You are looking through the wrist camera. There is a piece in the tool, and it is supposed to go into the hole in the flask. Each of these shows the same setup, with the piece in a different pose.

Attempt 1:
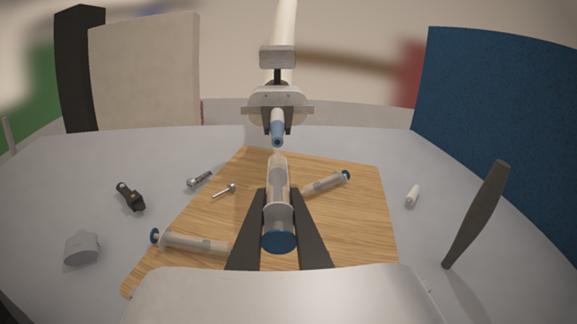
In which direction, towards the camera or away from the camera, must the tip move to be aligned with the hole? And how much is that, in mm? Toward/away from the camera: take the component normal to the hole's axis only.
0 mm
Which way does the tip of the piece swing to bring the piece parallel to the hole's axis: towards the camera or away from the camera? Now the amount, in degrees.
0.0°
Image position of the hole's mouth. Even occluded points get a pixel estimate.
(277, 142)
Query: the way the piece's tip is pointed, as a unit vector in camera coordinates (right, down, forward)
[-0.05, -0.47, 0.88]

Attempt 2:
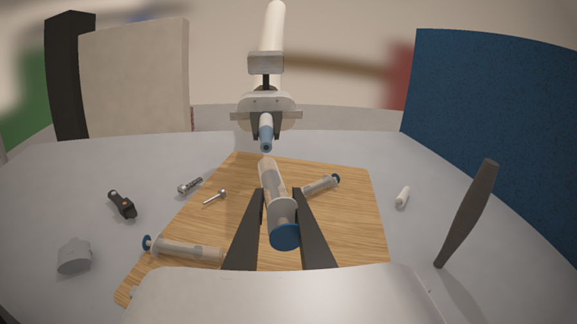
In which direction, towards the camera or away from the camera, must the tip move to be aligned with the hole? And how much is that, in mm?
0 mm
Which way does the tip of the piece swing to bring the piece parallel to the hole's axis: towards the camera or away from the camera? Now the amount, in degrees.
3.0° towards
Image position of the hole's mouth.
(266, 147)
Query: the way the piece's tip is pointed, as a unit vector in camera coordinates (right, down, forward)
[-0.20, -0.40, 0.89]

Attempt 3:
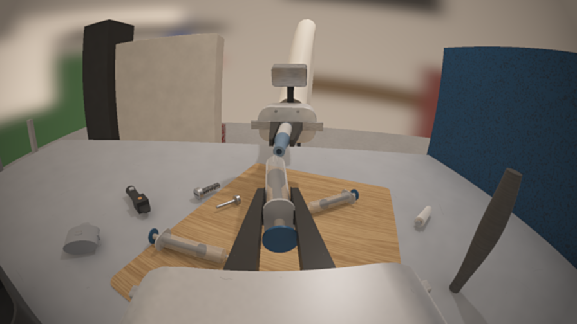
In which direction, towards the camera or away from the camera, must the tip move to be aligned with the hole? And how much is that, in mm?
3 mm away
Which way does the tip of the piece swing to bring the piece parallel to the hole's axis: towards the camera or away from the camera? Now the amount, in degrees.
1.7° away
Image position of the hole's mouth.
(278, 151)
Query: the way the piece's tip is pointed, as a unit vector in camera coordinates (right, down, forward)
[-0.08, -0.43, 0.90]

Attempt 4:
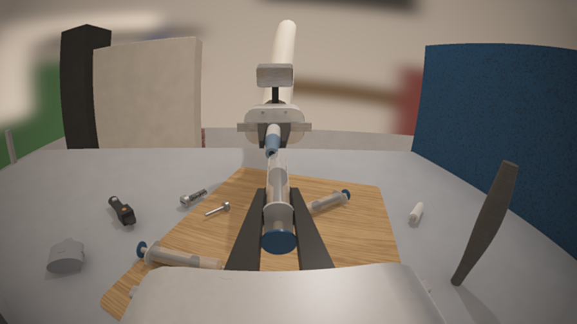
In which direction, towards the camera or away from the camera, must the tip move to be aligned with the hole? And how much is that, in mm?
5 mm away
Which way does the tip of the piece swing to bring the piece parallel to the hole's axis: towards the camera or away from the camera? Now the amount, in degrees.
7.7° away
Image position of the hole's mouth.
(271, 153)
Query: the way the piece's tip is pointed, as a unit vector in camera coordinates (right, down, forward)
[-0.05, -0.47, 0.88]
